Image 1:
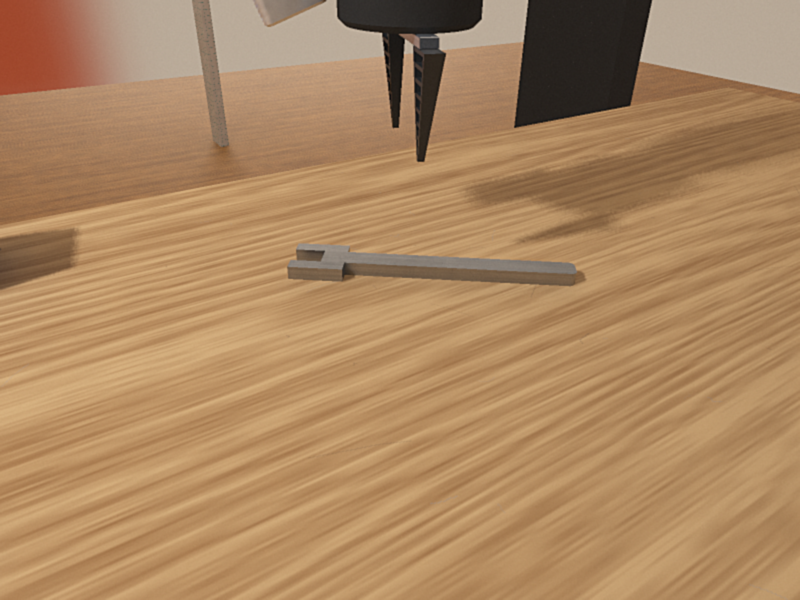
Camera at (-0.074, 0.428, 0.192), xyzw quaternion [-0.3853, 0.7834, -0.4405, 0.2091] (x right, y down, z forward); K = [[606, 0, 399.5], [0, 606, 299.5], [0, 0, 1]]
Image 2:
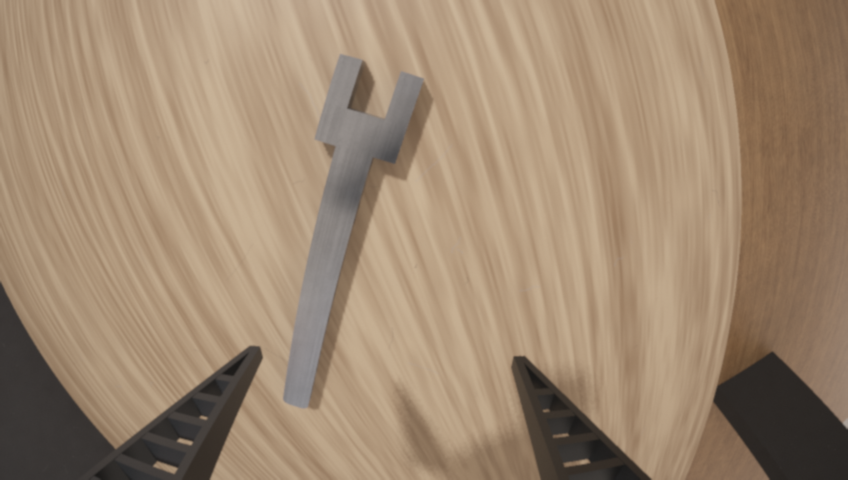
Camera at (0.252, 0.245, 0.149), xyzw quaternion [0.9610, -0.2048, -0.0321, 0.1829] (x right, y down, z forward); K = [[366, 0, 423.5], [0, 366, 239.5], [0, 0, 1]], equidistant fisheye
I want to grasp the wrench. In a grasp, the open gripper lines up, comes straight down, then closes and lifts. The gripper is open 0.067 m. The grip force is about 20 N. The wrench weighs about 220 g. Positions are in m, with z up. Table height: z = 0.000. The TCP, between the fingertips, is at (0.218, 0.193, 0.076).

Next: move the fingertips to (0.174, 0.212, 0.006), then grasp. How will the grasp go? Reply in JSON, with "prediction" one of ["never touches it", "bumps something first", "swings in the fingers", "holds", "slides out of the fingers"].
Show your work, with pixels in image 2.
Open fingertips: (225, 249) and (363, 254)
Their height above the table: 0.006 m
Way in: clear.
The fingers overlap it by 0.003 m from their tips.
Width at the pads: 0.016 m
Once gripped, the pads press on it about 15° from head-on.
Weight: about 220 g
Center of mass: (327, 254), 0.001 m horizontally from the middle of where it's gripped
The pads can hold that.
Answer: {"prediction": "holds"}
